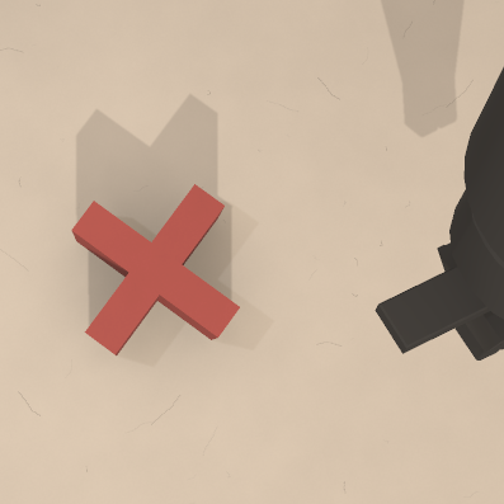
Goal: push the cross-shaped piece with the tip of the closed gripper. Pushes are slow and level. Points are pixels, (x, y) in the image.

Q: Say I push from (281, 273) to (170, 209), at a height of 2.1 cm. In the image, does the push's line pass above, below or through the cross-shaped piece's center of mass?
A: Above it

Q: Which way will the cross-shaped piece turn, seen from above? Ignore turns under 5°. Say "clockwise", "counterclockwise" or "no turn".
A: counterclockwise
